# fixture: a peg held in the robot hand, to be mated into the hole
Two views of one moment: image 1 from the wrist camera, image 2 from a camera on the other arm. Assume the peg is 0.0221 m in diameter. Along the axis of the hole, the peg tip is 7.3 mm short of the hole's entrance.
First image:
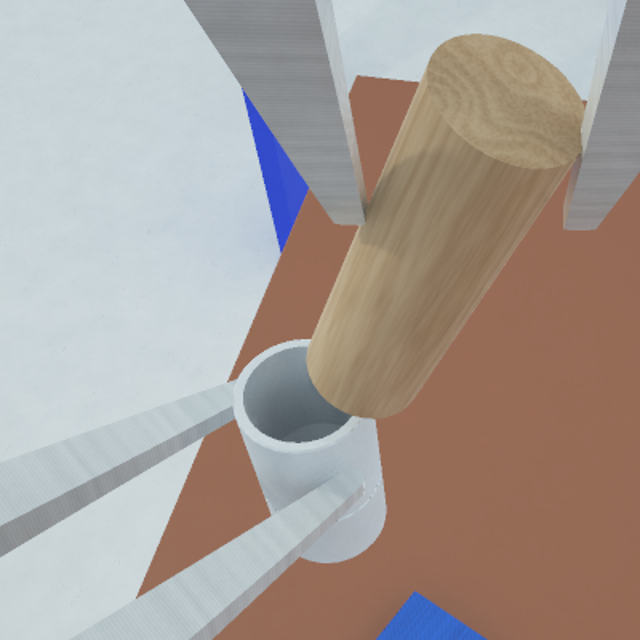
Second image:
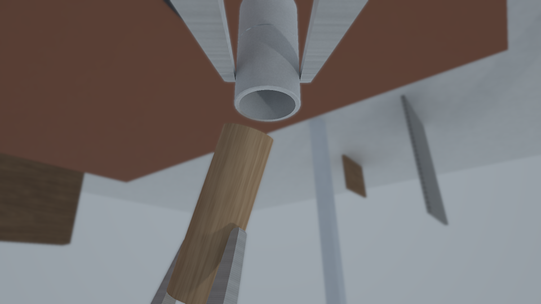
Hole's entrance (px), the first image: (301, 392)
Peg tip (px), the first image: (364, 366)
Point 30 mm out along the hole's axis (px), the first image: (277, 290)
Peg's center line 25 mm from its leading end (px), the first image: (405, 291)
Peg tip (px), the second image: (248, 133)
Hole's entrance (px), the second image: (267, 106)
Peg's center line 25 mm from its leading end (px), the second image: (230, 189)
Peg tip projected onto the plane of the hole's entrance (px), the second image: (249, 118)
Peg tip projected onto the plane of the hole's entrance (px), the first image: (367, 388)
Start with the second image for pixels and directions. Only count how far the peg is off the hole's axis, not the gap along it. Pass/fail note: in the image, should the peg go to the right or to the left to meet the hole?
To the right
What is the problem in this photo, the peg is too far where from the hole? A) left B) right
A
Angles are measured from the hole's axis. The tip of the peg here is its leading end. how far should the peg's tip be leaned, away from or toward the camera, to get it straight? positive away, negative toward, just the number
+13°
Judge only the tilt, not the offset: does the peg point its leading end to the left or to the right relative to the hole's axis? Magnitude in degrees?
Right, 16 degrees
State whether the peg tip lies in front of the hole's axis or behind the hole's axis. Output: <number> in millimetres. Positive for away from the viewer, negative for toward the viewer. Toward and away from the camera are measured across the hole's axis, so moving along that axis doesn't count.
10.4
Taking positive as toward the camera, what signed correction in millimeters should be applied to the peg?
+10.4 mm
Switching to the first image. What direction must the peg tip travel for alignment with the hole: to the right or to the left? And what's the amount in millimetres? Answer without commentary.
Left, 12.6 mm
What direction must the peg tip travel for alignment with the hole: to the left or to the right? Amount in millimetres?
Left, 12.6 mm
